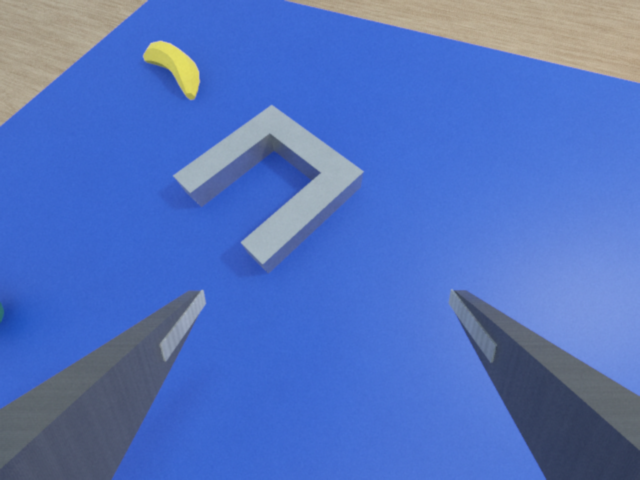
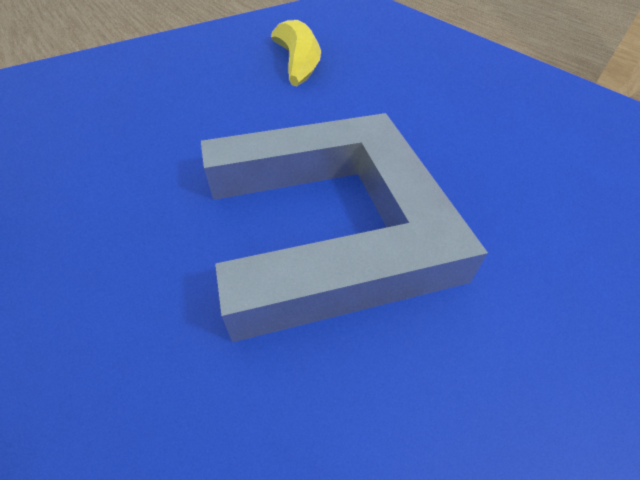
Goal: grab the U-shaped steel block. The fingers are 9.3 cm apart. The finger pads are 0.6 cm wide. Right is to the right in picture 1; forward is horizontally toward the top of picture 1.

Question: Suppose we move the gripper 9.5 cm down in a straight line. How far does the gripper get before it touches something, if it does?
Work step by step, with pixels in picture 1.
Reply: Path of the gripper's tip: (326, 296) to (326, 328)
Height above the table: 13.6 cm to 4.1 cm
Nothing is in the way.
Answer: All the way
